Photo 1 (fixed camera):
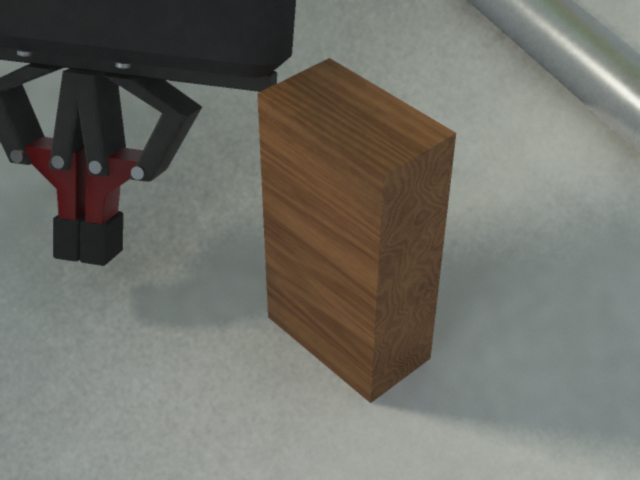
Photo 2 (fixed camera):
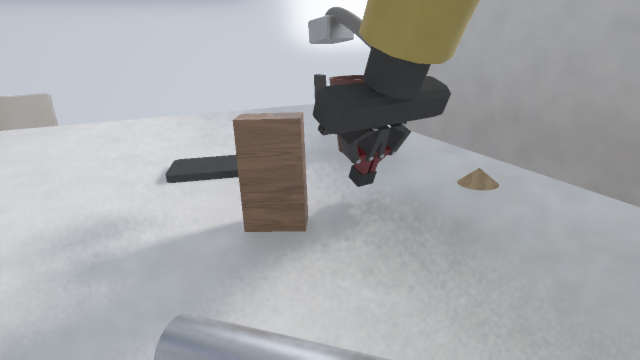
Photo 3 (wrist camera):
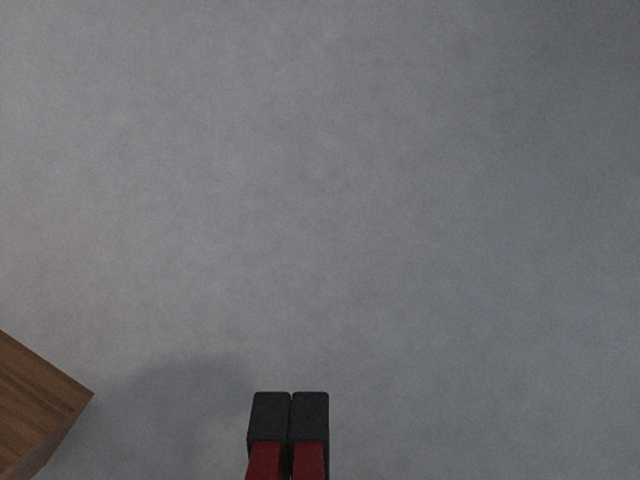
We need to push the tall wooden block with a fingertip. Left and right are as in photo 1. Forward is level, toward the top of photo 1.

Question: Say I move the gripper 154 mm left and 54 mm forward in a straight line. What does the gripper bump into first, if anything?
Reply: Nothing
